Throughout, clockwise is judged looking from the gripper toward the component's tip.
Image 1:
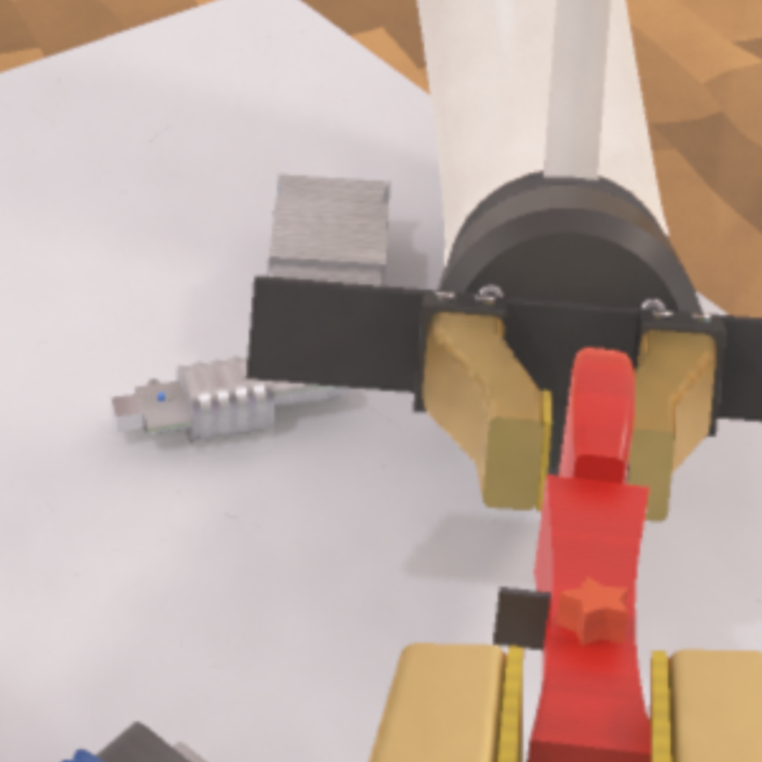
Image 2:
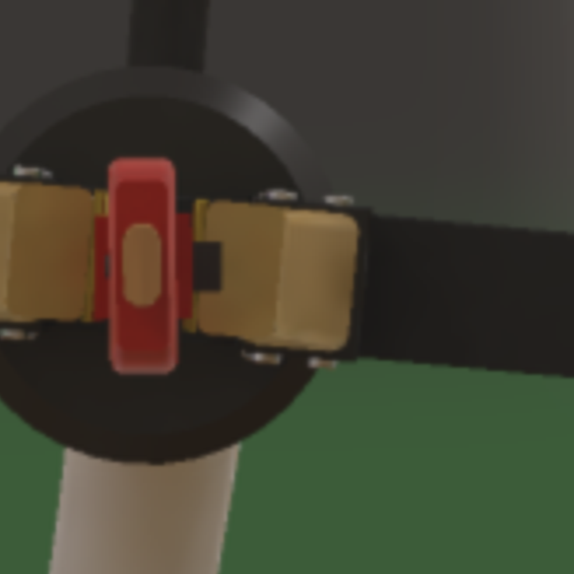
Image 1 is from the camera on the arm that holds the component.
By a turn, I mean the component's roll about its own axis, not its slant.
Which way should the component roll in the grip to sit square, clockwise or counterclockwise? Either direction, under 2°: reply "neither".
Counterclockwise

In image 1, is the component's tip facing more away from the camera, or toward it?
Away
